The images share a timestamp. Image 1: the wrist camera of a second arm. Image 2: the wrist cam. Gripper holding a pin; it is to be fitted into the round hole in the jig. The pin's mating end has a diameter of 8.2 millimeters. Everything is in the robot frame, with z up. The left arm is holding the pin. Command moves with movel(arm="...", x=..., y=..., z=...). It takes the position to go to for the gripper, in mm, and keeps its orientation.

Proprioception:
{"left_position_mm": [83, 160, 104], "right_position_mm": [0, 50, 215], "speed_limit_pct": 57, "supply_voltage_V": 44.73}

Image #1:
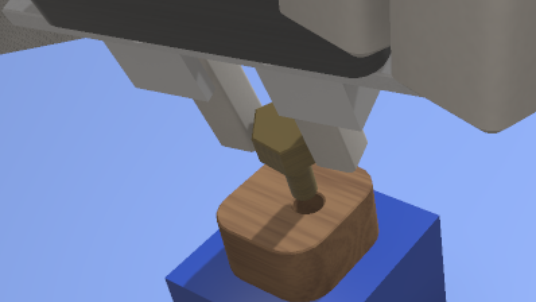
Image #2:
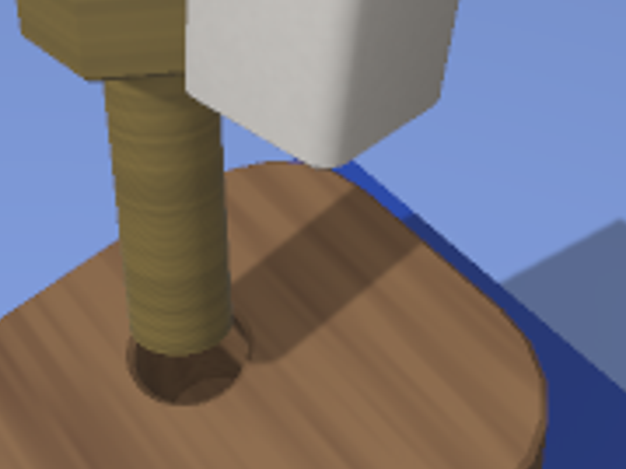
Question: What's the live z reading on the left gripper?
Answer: 104

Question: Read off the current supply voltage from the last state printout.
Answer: 44.73 V
